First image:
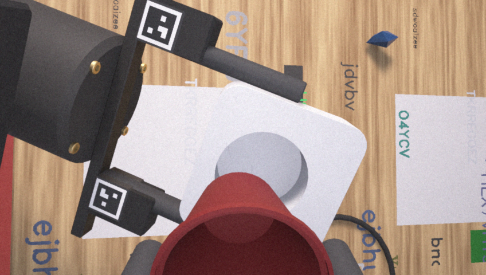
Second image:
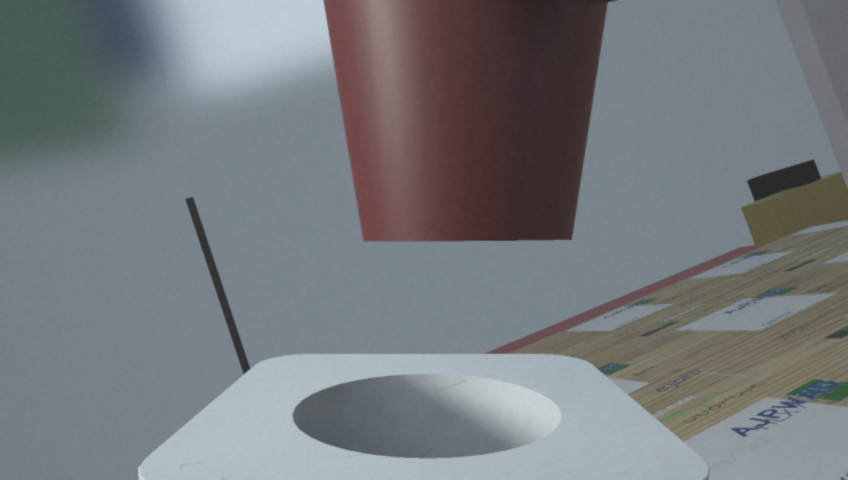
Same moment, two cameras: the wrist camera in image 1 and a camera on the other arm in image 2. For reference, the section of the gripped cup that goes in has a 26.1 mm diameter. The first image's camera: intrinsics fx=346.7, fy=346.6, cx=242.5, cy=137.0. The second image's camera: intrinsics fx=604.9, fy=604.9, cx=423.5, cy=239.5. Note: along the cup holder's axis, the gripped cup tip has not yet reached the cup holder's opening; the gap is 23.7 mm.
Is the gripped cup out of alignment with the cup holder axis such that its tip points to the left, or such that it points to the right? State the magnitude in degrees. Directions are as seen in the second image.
Right, 0.6°

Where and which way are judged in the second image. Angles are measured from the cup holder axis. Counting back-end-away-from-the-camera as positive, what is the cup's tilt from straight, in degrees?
1.5 degrees

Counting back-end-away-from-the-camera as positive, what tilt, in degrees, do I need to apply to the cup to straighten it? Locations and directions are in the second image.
-1.5 degrees

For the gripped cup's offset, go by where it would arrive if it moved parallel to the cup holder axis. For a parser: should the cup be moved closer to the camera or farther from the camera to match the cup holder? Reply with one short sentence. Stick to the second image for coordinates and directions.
It should be moved farther from the camera.

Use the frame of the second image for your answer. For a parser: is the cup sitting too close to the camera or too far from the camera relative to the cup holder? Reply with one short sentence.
It is too close to the camera.
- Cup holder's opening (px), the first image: (261, 177)
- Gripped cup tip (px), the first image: (238, 209)
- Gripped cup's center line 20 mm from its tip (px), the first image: (240, 242)
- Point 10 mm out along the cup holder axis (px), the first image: (262, 187)
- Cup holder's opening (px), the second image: (426, 407)
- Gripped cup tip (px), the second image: (466, 240)
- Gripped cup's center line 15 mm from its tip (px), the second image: (465, 122)
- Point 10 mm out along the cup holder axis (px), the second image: (426, 336)
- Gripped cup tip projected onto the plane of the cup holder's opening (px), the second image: (465, 425)
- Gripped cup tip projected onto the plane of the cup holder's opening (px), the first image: (238, 182)

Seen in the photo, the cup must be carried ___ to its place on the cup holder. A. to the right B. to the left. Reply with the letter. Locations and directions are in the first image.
A

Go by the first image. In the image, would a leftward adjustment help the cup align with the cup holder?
No
